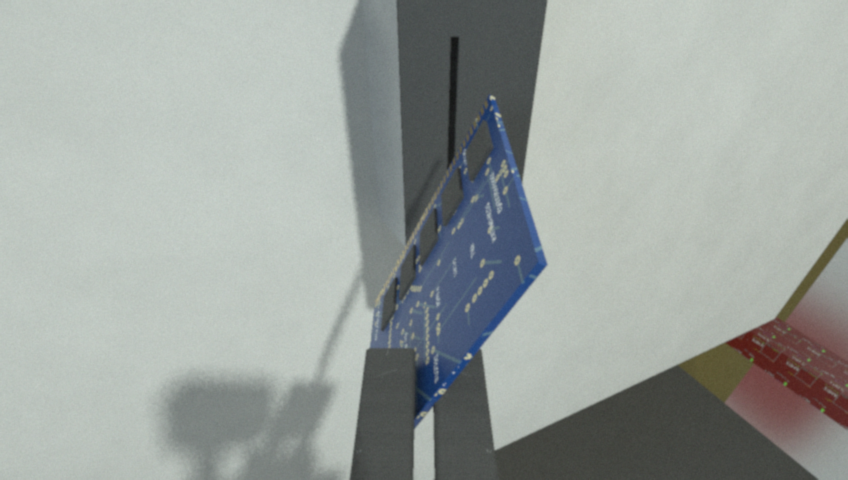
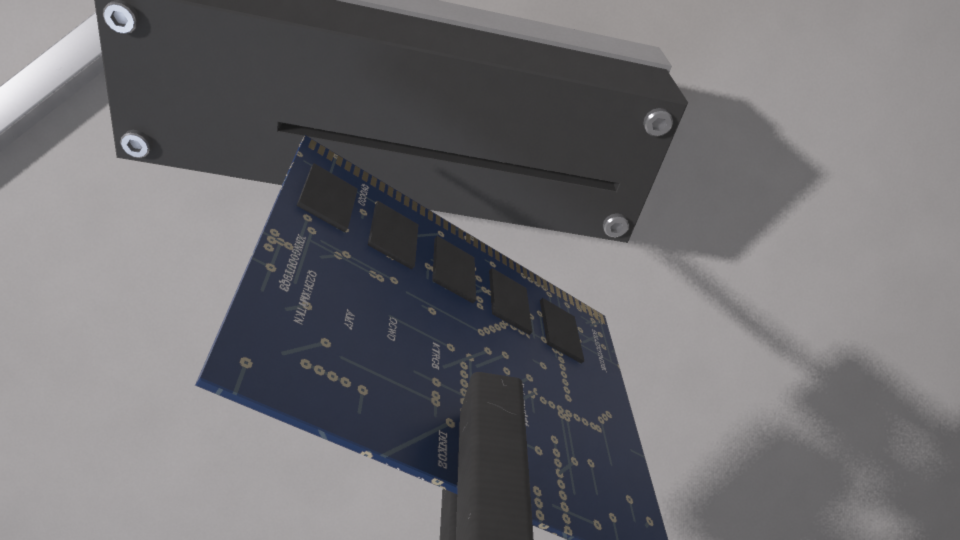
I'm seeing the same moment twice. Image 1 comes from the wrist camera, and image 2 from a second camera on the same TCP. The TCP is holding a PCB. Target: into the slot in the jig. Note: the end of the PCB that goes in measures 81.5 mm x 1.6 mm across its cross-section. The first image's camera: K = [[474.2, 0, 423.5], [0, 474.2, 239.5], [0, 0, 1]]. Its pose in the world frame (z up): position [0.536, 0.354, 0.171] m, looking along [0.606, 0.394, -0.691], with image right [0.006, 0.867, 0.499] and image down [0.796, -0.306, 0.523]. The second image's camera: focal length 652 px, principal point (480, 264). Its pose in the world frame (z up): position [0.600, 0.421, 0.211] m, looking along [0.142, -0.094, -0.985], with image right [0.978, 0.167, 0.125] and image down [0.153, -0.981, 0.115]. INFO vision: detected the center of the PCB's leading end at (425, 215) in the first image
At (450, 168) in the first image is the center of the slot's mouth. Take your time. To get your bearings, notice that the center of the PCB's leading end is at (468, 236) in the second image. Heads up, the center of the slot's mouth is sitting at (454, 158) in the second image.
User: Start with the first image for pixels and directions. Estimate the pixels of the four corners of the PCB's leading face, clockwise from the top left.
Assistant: (485, 100), (490, 103), (381, 299), (376, 298)
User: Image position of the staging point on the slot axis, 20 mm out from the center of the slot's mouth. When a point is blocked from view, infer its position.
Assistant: (451, 201)
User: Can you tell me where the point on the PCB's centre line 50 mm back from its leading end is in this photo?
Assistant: (425, 344)
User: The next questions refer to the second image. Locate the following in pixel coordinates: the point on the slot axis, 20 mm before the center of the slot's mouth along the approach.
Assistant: (453, 203)
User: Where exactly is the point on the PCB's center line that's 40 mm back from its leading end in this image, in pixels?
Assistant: (472, 365)
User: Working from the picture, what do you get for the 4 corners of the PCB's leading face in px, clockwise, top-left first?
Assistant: (313, 139), (599, 311), (594, 315), (309, 145)
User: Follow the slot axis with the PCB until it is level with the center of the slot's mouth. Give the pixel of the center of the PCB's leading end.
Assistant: (468, 189)
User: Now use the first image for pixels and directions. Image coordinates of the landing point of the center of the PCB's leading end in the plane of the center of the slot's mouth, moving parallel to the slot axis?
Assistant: (426, 181)
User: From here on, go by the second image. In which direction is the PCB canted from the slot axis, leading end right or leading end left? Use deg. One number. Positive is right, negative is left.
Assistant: -1
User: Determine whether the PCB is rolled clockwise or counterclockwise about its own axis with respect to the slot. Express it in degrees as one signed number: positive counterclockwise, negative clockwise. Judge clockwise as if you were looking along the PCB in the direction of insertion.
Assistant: -25
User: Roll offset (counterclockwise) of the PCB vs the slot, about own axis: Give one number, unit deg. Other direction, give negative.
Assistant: -25
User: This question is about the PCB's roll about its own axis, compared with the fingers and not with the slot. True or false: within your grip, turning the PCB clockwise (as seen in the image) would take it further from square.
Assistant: True
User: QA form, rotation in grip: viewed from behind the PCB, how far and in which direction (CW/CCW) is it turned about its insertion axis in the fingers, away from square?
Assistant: 24° CW
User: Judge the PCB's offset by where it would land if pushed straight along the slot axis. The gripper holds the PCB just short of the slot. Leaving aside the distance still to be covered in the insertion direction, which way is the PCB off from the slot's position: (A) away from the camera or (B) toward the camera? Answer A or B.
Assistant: A
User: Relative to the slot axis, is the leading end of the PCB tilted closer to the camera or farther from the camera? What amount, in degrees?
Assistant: Farther, 2 degrees
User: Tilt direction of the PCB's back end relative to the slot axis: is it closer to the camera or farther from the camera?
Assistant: Closer
